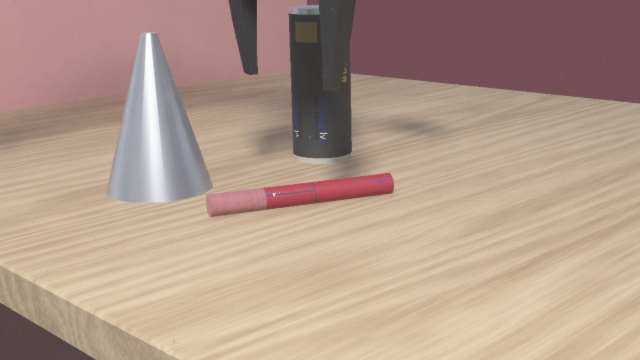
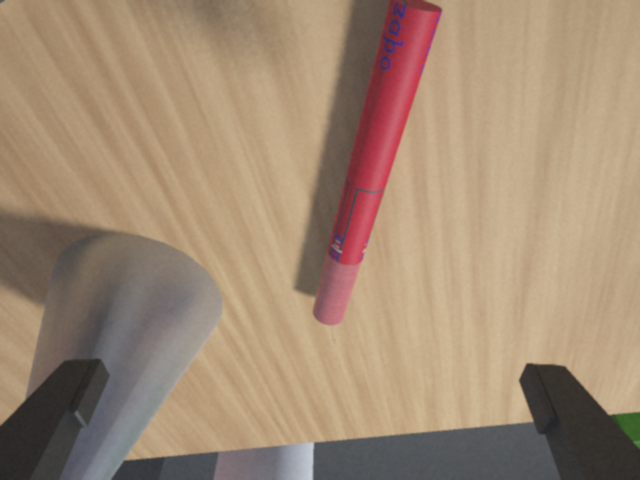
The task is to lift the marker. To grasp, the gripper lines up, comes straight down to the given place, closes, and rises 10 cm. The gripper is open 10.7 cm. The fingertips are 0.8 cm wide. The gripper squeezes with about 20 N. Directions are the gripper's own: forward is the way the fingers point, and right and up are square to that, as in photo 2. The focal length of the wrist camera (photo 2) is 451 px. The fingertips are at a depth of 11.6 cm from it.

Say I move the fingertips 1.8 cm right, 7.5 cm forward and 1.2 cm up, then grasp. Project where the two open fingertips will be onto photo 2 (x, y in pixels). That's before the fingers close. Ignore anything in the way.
(223, 176) and (514, 177)

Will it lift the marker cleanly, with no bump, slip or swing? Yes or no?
No
